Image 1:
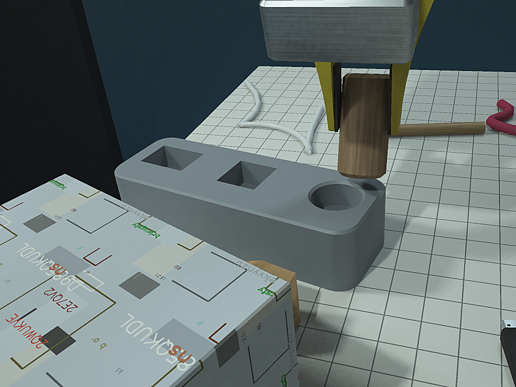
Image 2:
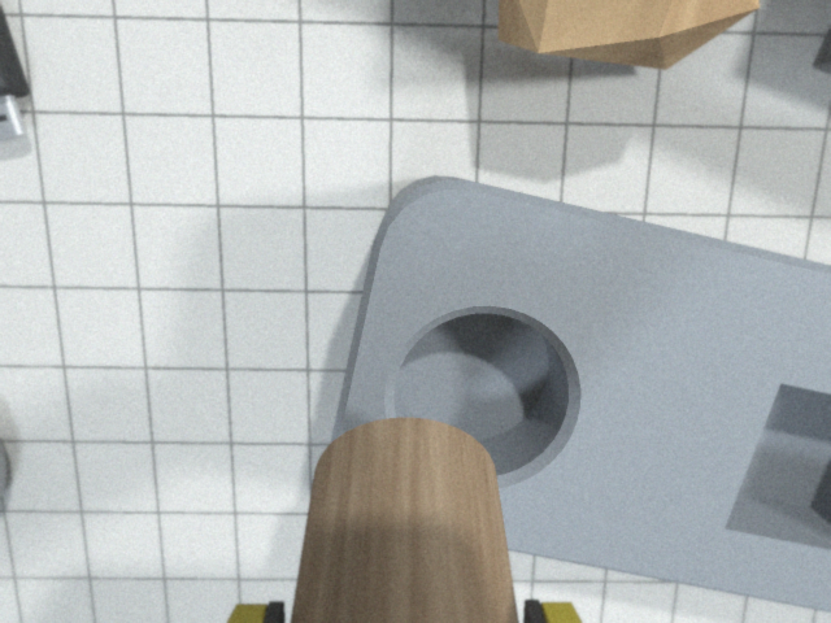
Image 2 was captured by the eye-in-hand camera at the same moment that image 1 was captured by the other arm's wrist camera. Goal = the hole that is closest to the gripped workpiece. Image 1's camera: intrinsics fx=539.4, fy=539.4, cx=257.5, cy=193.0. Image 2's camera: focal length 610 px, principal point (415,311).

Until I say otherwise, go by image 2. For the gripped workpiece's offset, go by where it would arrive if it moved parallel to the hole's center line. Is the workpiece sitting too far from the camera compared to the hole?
Yes
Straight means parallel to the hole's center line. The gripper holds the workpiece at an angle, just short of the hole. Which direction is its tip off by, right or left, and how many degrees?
Right, 3 degrees
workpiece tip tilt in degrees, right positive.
3
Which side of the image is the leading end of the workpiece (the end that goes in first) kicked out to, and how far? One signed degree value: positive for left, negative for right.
-3°
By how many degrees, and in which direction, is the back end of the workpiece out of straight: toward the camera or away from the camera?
20°, away from the camera
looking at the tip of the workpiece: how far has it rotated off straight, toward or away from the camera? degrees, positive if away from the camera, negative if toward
-20°
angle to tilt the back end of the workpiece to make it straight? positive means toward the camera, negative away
+20°
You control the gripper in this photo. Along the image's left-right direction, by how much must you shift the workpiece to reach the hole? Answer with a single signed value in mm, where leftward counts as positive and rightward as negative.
-12.0 mm
